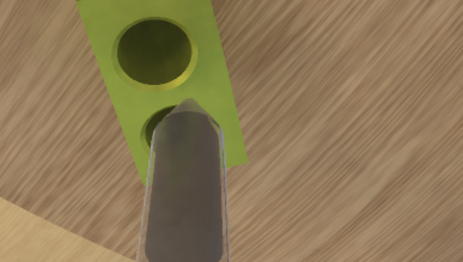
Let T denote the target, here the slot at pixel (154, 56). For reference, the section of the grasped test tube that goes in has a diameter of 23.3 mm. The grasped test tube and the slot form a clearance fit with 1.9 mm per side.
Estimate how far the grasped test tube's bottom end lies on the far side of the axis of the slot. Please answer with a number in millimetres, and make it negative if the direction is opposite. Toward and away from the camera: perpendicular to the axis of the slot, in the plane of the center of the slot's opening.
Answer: 15

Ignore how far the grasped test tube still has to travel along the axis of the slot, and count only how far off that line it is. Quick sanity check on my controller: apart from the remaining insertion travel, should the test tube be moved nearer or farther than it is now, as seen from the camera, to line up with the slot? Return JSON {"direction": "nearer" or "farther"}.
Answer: {"direction": "nearer"}

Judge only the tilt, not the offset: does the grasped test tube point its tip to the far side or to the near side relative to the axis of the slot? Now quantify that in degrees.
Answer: Far side, 1°

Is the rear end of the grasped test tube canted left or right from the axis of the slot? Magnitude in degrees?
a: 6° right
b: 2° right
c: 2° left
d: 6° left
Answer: d

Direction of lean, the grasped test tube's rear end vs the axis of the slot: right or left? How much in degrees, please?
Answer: Left, 6°

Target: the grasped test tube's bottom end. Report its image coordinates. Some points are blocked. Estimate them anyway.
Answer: (189, 104)

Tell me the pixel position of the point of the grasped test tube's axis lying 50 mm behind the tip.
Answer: (185, 203)

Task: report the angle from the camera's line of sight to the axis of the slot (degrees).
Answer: 29°

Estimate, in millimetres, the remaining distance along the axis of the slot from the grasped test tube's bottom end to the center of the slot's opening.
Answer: 11 mm

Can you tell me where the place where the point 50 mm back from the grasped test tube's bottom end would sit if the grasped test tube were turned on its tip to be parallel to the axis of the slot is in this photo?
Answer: (203, 204)

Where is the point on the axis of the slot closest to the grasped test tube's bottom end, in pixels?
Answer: (155, 71)

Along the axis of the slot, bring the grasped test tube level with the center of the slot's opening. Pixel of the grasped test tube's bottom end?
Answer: (186, 88)
